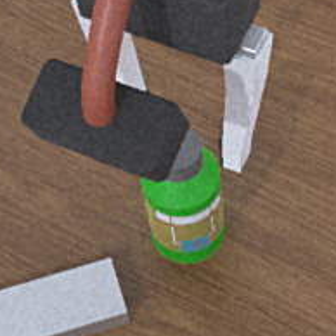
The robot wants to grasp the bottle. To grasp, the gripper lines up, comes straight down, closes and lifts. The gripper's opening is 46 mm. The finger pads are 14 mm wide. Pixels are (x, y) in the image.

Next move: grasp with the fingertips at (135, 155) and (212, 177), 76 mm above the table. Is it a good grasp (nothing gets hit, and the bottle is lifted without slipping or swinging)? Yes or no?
Yes
